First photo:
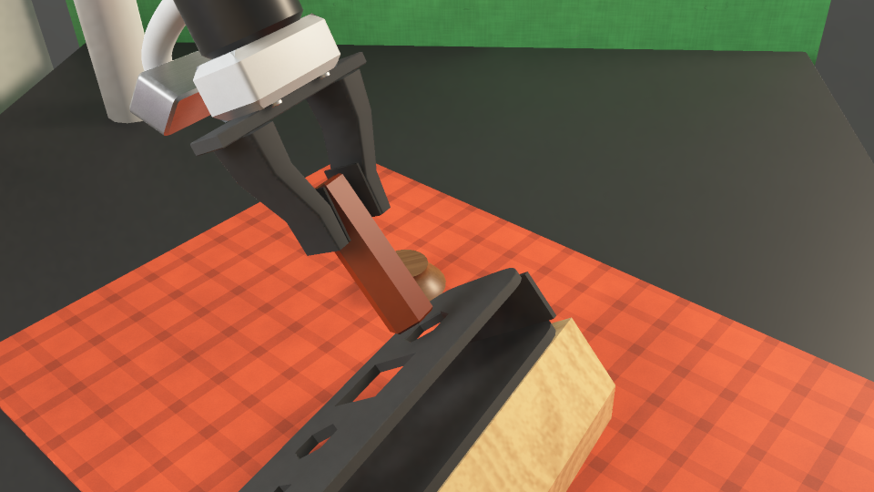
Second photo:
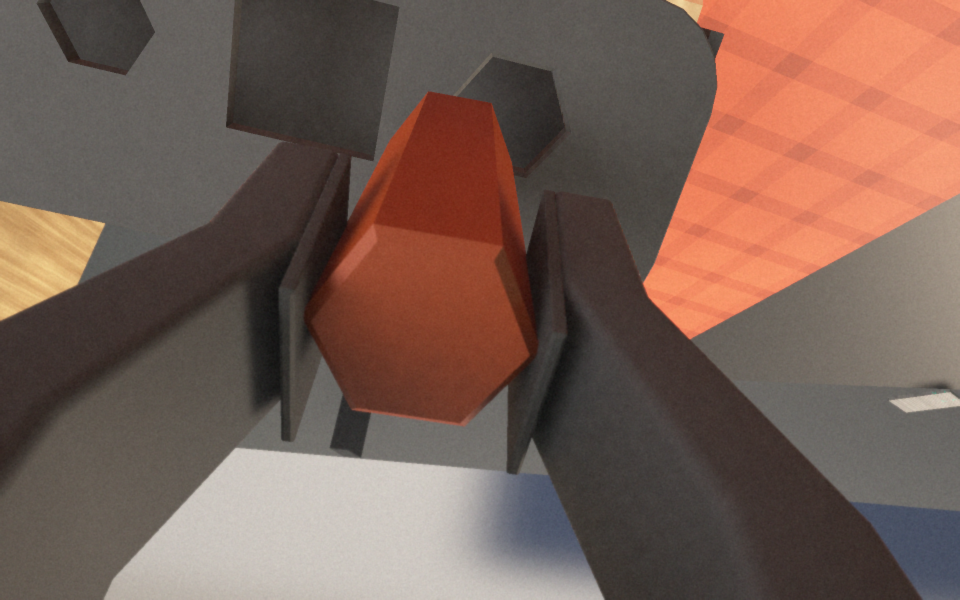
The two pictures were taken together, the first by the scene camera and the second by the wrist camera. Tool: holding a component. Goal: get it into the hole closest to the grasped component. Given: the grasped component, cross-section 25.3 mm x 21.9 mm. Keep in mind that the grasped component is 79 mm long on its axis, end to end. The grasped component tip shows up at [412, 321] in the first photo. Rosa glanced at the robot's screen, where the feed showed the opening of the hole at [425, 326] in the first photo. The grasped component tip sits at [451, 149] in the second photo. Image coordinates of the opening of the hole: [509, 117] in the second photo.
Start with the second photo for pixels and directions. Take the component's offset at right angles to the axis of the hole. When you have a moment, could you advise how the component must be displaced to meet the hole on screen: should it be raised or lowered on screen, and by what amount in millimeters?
Raised, 4.6 mm
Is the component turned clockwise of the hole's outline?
No.
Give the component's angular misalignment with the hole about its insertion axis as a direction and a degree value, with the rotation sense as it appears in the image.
anticlockwise 3 deg
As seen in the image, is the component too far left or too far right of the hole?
Too far left
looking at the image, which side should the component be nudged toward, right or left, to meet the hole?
right
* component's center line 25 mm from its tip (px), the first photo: [383, 279]
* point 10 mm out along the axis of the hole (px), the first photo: [414, 310]
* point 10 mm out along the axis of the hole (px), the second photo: [511, 127]
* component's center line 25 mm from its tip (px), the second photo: [445, 184]
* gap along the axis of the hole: 9.2 mm
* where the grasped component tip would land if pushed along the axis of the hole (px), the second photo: [453, 139]
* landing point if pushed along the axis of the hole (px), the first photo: [423, 336]
